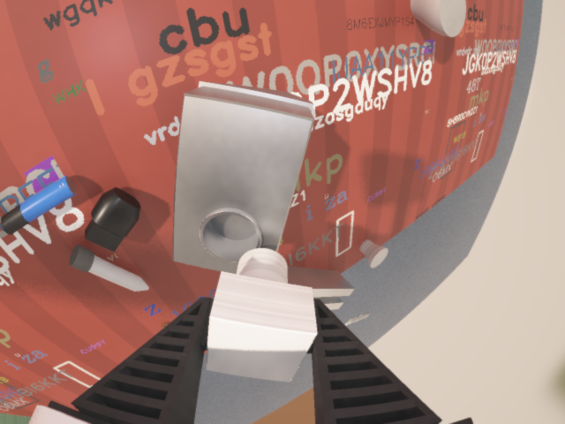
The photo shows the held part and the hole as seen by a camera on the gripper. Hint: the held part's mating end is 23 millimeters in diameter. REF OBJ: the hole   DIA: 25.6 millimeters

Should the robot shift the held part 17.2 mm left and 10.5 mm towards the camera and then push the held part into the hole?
Yes. It's already straight, so go ahead.
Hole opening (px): x=230, y=238
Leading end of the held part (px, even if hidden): x=262, y=265
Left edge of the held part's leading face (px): x=243, y=262
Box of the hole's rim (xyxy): [202, 214, 257, 259]
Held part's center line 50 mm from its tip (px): x=255, y=354
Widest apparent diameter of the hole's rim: 56 px
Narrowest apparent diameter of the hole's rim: 45 px
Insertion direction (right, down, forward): [0.00, -0.50, 0.87]
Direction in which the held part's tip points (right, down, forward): [0.00, -0.47, 0.88]
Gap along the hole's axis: 2.6 mm
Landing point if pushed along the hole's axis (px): x=263, y=261
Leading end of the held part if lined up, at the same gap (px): x=229, y=241
